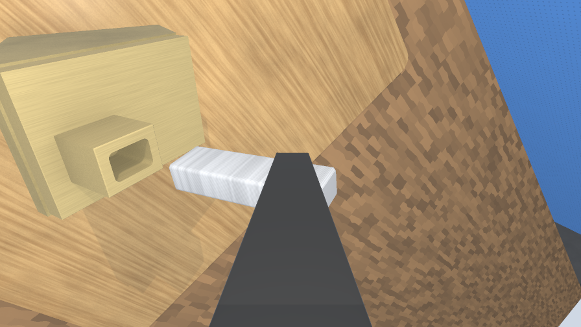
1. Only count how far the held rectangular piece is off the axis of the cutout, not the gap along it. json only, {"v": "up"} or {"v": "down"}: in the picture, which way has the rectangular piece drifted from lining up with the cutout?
{"v": "up"}
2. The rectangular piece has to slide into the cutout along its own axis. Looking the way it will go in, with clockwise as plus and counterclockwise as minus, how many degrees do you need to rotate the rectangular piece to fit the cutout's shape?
+4°
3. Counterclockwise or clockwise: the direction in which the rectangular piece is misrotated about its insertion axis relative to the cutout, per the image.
counterclockwise
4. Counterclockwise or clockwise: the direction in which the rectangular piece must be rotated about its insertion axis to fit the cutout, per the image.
clockwise
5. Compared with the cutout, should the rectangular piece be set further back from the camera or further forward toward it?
Further forward
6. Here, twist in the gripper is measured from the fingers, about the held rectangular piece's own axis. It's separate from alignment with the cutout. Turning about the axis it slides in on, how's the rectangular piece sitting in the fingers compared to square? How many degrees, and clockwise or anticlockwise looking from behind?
3 degrees anticlockwise
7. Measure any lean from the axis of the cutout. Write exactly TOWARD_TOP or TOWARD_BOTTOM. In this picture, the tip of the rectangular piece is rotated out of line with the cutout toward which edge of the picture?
TOWARD_BOTTOM
